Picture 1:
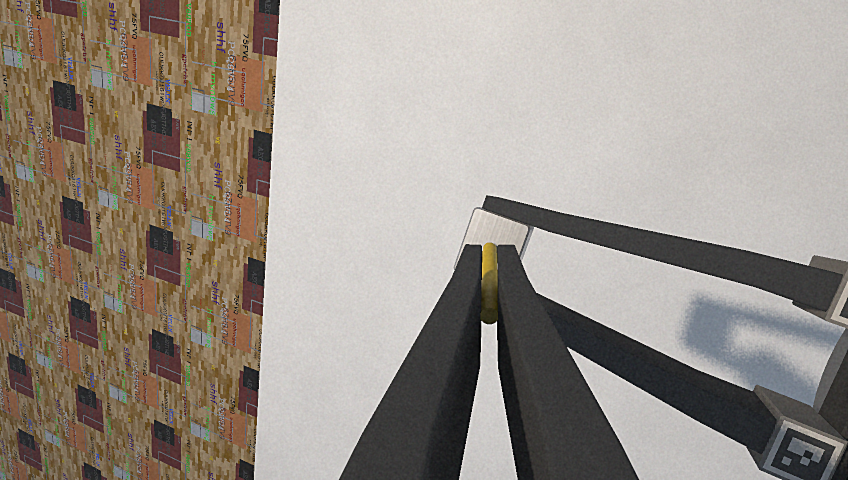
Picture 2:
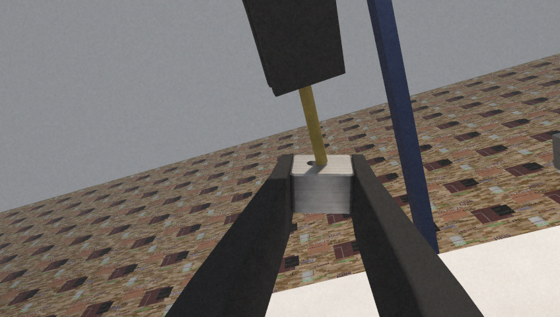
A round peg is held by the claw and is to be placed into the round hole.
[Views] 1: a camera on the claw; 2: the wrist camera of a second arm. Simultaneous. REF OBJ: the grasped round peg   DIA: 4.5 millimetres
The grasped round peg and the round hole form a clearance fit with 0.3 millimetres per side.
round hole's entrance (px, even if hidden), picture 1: [485, 257]
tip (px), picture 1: [489, 248]
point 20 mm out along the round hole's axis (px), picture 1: [475, 263]
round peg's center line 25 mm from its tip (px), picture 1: [489, 276]
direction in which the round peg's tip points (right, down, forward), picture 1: [0.11, -0.30, 0.95]
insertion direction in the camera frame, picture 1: [0.26, -0.06, 0.96]
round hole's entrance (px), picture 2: [313, 163]
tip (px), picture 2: [321, 161]
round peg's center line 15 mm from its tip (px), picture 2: [314, 128]
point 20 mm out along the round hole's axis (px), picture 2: [312, 112]
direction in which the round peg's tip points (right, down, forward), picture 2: [0.25, 0.81, 0.54]
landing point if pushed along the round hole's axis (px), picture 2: [321, 163]
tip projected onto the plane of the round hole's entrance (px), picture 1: [490, 248]
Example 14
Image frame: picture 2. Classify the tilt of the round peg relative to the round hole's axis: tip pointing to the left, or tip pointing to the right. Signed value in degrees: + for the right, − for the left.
11
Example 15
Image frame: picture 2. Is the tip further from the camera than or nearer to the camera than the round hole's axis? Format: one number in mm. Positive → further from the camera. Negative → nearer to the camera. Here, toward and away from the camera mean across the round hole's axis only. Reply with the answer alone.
-0.3
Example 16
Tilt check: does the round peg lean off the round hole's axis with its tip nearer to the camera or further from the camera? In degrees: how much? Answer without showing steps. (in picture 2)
further, 13 degrees
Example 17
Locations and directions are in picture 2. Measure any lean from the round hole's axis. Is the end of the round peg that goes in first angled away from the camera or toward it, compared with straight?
away
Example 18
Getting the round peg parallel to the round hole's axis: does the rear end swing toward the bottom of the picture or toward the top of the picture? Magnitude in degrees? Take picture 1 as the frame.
up, 14 degrees
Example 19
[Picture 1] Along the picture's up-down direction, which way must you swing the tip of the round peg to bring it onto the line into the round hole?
Downward
